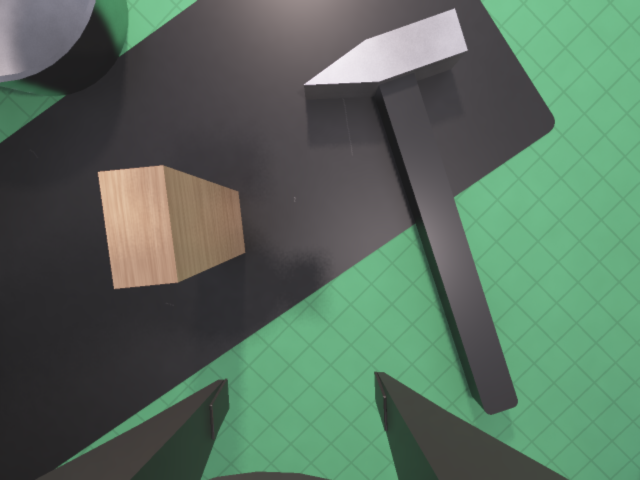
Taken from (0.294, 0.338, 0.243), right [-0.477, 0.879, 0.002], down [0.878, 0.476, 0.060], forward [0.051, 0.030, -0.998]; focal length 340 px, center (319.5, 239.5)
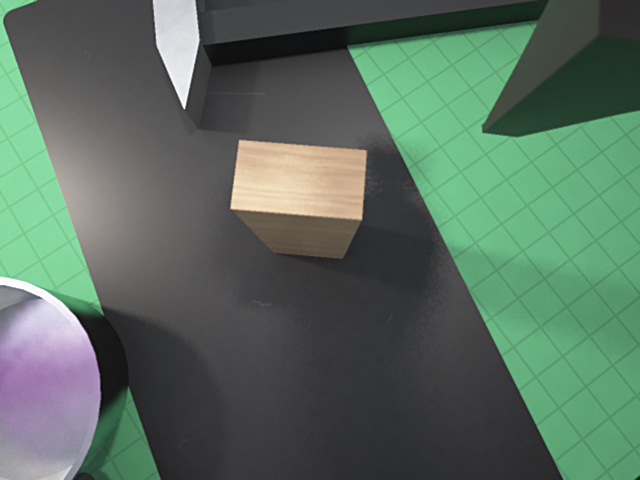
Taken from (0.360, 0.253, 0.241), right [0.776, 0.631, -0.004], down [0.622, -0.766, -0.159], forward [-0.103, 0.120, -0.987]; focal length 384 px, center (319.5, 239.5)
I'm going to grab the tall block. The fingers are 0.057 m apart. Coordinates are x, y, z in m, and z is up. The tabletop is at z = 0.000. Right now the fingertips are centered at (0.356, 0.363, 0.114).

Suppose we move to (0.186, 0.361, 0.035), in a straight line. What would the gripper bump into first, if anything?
Nothing

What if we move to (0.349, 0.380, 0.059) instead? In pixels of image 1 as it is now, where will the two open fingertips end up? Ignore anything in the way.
(286, 345) and (389, 340)

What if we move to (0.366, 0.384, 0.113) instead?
(264, 437) and (408, 431)
